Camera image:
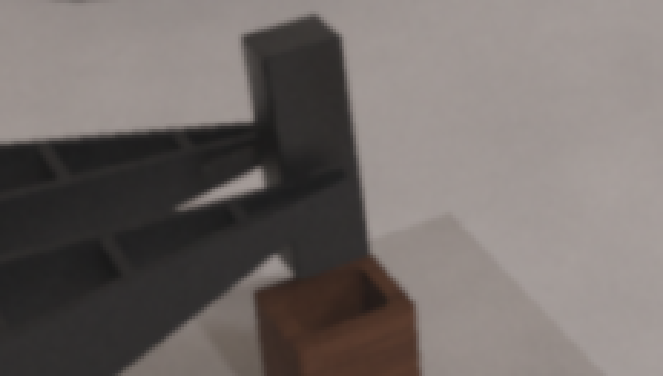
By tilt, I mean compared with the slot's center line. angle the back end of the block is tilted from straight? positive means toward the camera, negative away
-5°

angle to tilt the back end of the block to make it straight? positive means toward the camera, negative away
+5°

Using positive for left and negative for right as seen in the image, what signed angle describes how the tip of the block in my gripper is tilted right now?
-2°

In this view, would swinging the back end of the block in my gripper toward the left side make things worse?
Yes

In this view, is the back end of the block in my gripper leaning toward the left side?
Yes

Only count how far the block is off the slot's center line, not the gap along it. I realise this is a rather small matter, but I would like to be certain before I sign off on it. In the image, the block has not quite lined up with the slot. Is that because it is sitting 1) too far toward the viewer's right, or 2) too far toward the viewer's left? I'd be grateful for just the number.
2

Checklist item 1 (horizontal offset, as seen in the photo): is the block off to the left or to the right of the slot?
Left

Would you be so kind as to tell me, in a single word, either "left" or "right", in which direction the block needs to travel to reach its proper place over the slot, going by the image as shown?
right

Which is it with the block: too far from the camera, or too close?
Too far from the camera, 4 mm.
